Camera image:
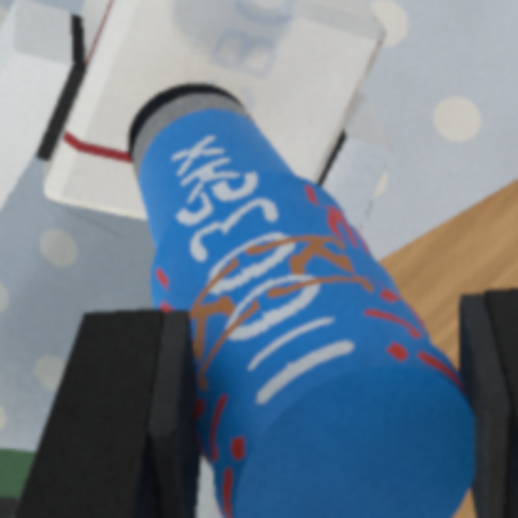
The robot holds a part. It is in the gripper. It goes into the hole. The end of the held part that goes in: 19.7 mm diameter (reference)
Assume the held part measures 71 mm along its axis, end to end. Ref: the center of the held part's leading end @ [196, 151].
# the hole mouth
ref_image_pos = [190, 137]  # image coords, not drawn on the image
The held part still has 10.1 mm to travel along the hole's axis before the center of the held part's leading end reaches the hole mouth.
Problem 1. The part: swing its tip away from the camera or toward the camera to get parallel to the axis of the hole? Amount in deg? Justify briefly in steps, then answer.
Tip at [196, 151]
50 mm back along its center line: [293, 344]
If it were straight, that would be at [264, 394]
The difference has a component of 35.1 px toward the camera
At about 6.84 px/mm, that's 35.1 / 6.84 = 5.1 mm
Its rear end leans asin(5.1 / 50) = 6° that way, so its tip points away from the camera
Answer: Toward, 6°
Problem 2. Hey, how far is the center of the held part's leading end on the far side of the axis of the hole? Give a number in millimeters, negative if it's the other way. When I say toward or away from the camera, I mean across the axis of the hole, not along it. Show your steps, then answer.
Tip at [196, 151], hole at [190, 137]
Gap along the axis ≈ 10.1 mm
Pushed straight in, it lands at [187, 118]
Its miss has a component of 19.0 px toward the camera
Scale that way ≈ 5.31 px/mm
Offset = 19.0 / 5.31 = 3.6 mm
Answer: -3.6
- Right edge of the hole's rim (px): [249, 119]
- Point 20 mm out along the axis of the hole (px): [209, 209]
